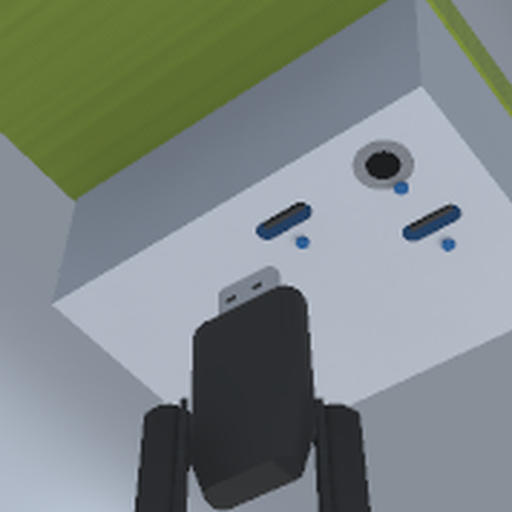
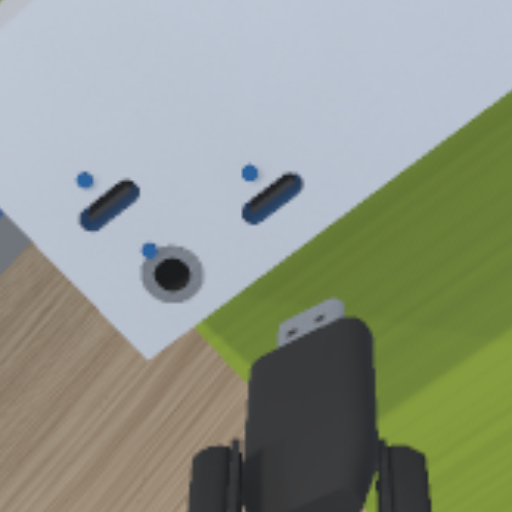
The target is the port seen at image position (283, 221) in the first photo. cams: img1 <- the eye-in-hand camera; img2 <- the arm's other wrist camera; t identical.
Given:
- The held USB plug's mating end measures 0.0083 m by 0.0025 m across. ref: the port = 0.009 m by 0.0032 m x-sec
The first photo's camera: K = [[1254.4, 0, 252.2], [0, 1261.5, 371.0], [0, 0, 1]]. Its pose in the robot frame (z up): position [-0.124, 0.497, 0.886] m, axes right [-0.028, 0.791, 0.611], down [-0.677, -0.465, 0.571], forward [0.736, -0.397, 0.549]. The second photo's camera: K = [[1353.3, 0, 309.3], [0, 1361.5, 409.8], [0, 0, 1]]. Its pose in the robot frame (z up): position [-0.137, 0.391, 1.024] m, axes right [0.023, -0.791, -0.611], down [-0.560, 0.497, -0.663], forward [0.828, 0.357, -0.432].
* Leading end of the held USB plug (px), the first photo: (249, 283)
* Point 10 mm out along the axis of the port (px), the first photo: (281, 270)
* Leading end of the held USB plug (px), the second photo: (311, 317)
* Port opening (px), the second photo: (272, 198)
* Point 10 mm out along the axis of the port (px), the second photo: (275, 230)
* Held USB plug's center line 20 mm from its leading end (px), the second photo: (309, 425)
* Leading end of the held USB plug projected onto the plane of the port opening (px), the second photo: (302, 246)
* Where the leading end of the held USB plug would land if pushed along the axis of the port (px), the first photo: (257, 182)
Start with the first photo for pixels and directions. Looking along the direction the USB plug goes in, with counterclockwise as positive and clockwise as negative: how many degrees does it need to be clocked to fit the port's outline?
7°
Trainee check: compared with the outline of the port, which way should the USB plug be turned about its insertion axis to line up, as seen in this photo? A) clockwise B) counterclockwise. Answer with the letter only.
B
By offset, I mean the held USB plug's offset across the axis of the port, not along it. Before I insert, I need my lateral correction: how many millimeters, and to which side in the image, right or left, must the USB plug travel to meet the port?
4 mm, right
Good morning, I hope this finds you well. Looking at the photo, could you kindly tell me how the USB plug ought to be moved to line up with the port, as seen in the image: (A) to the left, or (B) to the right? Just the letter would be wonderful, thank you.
B
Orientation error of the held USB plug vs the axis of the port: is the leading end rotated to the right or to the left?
Left
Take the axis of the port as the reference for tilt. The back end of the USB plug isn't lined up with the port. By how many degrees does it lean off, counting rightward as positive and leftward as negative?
+3°
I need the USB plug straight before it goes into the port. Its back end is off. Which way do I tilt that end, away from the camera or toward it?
Away from the camera.
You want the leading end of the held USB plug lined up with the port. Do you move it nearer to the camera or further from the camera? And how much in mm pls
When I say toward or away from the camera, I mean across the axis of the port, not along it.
Further, 6 mm
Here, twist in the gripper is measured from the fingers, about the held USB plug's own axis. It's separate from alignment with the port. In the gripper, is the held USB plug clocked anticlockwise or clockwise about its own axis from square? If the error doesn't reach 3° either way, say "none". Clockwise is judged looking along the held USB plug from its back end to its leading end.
Anticlockwise
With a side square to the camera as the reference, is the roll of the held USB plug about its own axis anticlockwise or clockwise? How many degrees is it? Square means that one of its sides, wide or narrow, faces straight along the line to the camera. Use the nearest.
Anticlockwise, 30°
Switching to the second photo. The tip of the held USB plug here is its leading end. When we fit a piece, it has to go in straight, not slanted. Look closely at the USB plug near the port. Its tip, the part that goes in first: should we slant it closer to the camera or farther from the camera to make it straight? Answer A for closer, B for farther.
B
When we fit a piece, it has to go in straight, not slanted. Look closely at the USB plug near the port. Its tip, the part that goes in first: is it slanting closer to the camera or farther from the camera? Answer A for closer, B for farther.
A
